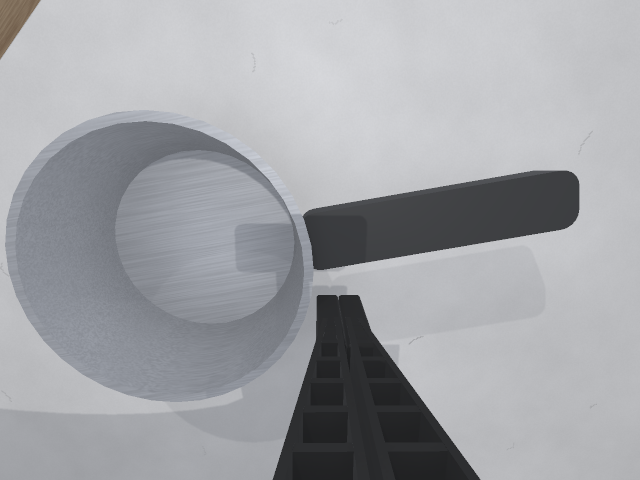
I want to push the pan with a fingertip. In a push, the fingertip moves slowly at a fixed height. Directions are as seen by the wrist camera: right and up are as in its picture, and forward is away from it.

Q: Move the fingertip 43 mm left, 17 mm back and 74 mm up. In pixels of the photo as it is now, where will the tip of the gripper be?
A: (228, 134)

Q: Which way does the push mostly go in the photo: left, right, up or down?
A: up

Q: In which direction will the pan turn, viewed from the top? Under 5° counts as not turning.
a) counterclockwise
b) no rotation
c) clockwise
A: a
